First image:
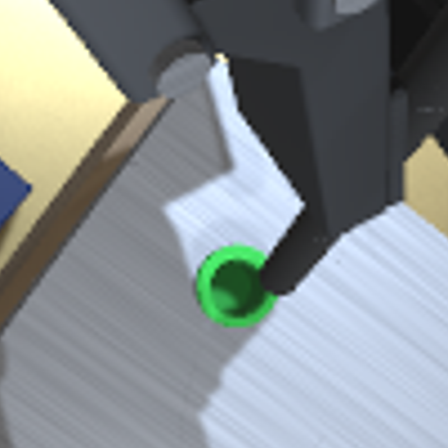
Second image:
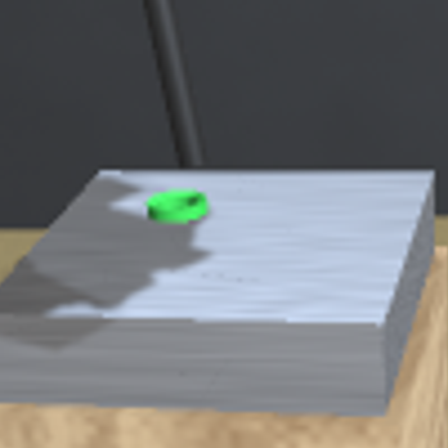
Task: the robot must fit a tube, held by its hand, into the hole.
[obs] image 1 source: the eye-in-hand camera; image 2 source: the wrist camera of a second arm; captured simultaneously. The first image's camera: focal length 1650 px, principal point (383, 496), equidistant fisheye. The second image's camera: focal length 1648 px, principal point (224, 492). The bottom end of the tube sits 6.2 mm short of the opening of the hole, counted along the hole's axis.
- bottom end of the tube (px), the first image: (279, 276)
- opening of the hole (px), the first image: (238, 286)
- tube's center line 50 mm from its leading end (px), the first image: (338, 200)
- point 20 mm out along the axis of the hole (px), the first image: (266, 285)
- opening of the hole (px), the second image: (176, 200)
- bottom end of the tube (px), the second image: (193, 164)
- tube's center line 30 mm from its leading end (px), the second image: (161, 16)
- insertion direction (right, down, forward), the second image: [0.07, 0.88, 0.48]
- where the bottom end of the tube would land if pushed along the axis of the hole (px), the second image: (195, 193)
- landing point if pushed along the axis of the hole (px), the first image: (270, 276)
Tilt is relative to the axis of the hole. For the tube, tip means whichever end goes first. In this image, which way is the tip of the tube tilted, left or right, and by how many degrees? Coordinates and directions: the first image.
Right, 4.3 degrees
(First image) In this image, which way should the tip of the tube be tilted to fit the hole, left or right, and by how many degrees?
Left, 4.3 degrees
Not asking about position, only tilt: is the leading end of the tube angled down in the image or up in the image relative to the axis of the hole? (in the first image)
down
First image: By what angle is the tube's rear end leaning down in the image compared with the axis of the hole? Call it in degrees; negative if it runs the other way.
-10.0
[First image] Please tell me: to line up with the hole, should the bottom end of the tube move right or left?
left
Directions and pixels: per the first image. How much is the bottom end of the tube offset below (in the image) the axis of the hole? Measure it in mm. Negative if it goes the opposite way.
-1
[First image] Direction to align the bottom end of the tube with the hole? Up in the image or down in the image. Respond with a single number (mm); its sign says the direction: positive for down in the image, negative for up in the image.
+1
